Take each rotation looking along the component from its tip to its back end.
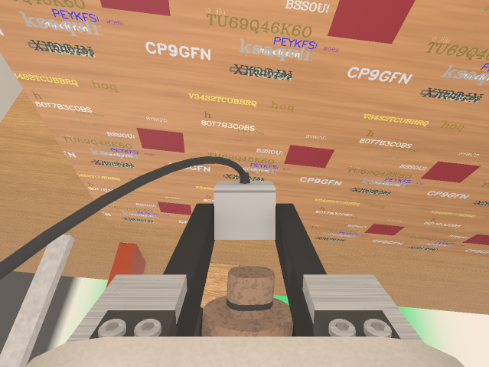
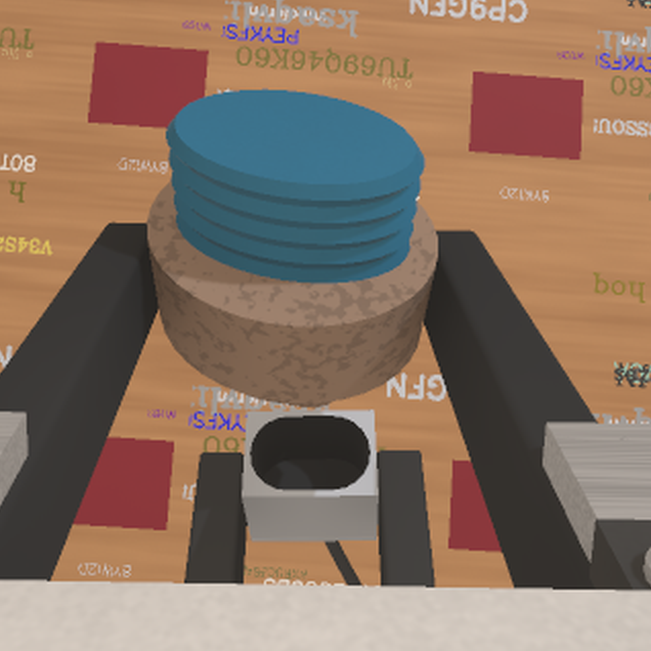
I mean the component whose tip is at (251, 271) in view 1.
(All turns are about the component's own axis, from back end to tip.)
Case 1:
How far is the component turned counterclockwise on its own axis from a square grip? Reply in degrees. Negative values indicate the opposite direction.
9.9

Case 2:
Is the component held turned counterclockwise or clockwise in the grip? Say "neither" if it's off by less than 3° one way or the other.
Counterclockwise
